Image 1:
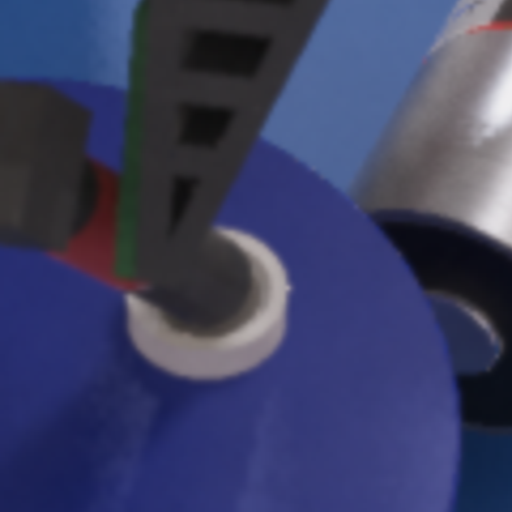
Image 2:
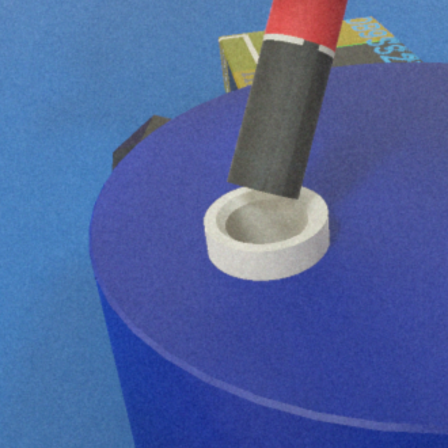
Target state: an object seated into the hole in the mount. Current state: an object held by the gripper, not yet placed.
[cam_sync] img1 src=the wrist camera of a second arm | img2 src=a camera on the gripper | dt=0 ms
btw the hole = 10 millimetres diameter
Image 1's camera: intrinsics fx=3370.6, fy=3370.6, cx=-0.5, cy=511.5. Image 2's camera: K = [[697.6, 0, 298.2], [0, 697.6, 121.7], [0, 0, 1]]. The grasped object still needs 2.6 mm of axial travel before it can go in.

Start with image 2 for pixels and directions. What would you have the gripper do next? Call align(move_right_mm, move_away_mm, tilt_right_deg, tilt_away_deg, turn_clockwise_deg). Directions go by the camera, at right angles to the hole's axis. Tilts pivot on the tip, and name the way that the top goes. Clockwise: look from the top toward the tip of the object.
align(0.1, -1.2, -20, -28, 0)
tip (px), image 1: (207, 280)
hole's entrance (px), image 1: (206, 288)
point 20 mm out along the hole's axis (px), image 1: (206, 142)
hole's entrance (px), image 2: (266, 214)
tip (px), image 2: (262, 190)
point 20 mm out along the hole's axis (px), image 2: (250, 57)
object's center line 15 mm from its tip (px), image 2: (293, 69)
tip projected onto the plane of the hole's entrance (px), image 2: (264, 209)
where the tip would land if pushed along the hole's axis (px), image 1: (207, 298)

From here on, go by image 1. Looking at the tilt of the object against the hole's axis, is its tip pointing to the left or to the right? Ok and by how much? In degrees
21° right

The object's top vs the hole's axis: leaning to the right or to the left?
left
